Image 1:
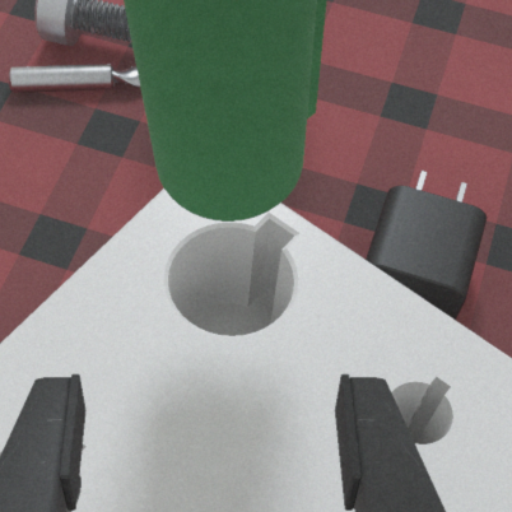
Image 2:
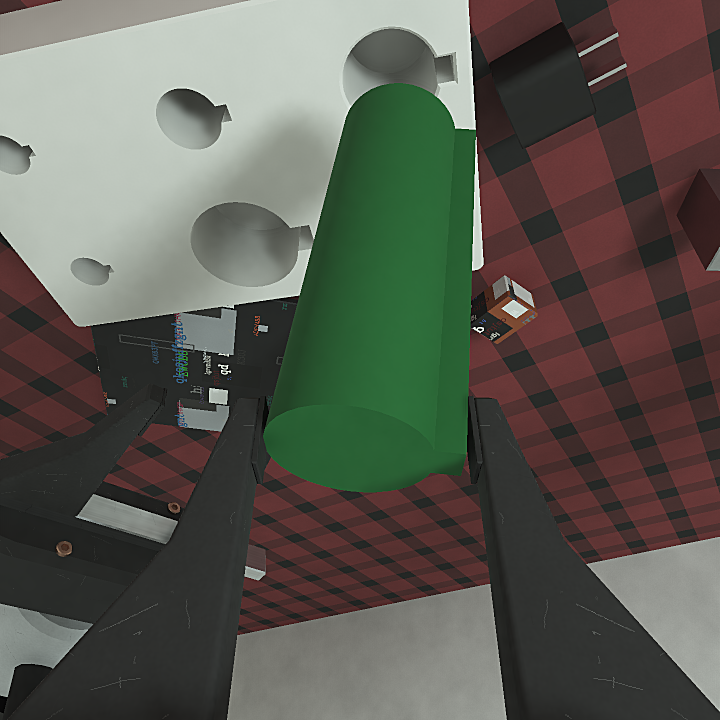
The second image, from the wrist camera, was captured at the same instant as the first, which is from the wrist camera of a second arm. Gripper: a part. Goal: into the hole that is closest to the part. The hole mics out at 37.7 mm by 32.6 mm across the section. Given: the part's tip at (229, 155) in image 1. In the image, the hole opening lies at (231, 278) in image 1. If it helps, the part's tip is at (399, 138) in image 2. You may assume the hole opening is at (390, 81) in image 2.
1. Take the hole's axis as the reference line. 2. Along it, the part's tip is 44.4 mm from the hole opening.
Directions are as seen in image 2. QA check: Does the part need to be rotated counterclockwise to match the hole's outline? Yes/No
Yes
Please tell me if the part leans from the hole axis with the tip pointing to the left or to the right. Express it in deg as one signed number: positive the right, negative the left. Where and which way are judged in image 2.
7
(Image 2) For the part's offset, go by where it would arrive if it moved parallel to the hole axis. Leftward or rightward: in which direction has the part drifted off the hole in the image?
Rightward
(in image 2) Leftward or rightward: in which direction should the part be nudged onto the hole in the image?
Leftward
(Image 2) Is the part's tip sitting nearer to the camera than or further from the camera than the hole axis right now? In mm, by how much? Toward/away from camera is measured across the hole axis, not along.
Nearer, 4 mm
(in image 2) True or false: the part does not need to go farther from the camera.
False
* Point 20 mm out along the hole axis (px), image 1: (234, 234)
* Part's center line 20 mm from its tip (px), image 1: (226, 101)
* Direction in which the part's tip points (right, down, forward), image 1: [0.05, 0.35, 0.93]
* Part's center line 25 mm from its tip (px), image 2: (390, 192)
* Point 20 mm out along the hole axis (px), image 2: (391, 110)
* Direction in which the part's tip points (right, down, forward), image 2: [0.12, -0.80, 0.59]
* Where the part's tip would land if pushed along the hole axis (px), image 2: (394, 67)
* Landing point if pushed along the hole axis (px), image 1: (223, 263)
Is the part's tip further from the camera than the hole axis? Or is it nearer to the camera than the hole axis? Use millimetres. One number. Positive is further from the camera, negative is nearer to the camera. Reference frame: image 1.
4
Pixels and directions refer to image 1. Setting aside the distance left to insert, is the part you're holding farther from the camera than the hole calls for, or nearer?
Farther
